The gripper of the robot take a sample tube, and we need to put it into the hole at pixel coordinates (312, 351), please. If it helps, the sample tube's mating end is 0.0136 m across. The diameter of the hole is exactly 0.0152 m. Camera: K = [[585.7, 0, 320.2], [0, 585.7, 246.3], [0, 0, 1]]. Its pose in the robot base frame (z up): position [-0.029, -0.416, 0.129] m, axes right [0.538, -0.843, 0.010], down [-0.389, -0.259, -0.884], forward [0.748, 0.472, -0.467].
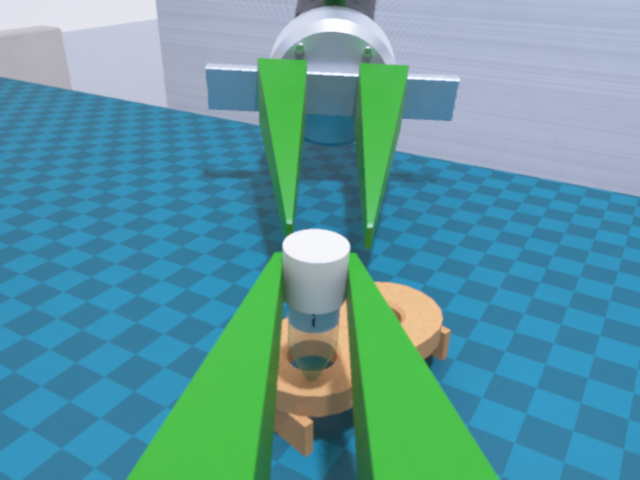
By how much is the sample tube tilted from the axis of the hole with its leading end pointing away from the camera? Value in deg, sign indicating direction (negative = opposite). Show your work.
Leading end at (311, 377)
30 mm back along its center line: (314, 288)
If it were straight, that would be at (311, 286)
The difference has a component of 2.2 px toward the camera
At about 2.06 px/mm, that's 2.2 / 2.06 = 1.1 mm
Its rear end leans asin(1.1 / 30) = 2° that way, so its leading end points away from the camera
Answer: 2
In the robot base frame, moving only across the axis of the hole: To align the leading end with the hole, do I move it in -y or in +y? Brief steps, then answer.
Move right ≈ 0.2 mm, along [0.55, -0.84, 0.00]
Move away from the camera ≈ 11.8 mm, along [0.84, 0.55, 0.00]
y: 0.2 × -0.84 + 11.8 × 0.55 = 6.3 mm
Answer: +y
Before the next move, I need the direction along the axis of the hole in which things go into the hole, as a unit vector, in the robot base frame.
[0.00, 0.00, -1.00]
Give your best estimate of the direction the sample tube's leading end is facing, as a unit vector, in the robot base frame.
[0.02, 0.04, -1.00]
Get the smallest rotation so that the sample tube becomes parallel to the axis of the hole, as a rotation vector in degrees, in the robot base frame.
[-2, 1, 0]
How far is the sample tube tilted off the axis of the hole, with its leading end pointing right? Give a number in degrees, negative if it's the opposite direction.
-1
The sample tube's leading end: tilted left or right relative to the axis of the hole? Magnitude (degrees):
1° left
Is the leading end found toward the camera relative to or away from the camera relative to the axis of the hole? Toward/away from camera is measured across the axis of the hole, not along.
Toward
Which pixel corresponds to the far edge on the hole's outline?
(312, 336)
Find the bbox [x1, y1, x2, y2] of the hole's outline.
[286, 336, 337, 368]
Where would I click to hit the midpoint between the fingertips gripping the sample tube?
(315, 268)
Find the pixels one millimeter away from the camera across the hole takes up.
2.1
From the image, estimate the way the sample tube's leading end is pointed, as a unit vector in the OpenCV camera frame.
[-0.04, 0.87, 0.50]
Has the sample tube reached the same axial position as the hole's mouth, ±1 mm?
Yes
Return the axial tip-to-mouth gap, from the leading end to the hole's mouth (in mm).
0.2
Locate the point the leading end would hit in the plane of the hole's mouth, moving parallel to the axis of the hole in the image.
(311, 378)
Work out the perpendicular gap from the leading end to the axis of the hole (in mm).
11.8
